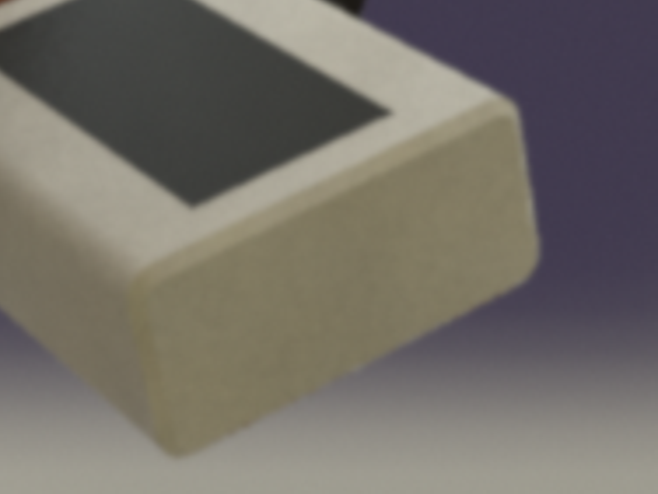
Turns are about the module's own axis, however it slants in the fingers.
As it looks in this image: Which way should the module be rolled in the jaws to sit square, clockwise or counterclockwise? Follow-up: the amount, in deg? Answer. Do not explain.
Clockwise, 30 degrees
